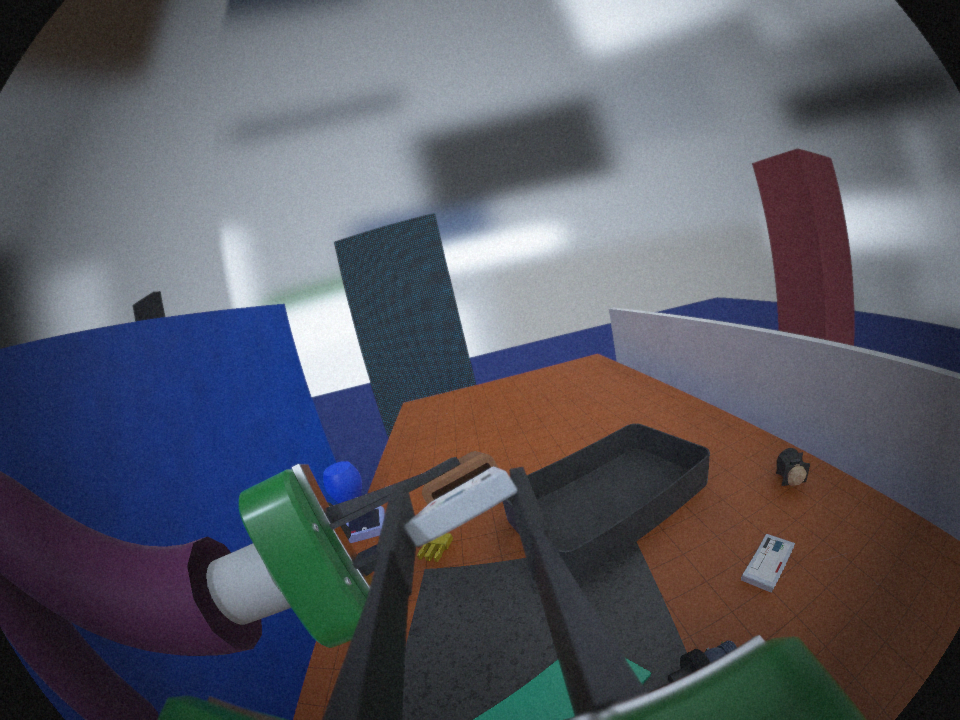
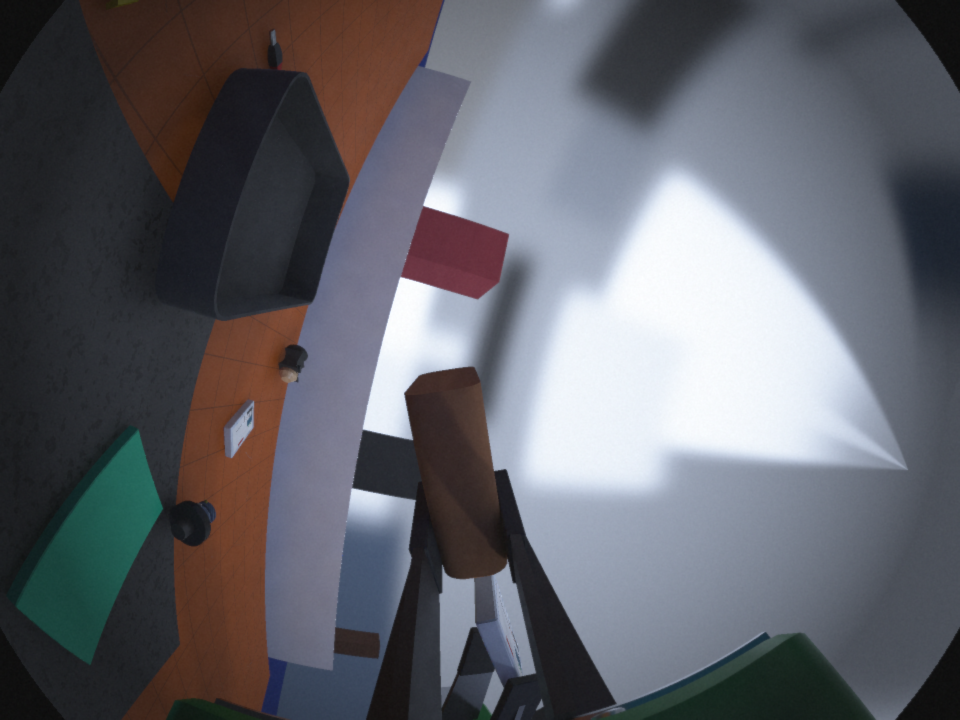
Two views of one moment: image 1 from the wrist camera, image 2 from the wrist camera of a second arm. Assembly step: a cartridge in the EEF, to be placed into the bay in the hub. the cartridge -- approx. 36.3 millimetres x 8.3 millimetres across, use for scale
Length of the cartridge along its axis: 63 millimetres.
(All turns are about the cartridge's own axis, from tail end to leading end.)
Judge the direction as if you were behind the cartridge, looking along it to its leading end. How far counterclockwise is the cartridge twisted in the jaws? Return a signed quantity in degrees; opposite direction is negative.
22
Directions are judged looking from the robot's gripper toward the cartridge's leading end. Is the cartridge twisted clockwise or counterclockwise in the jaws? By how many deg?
counterclockwise, 22 degrees
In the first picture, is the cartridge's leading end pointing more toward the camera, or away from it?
away
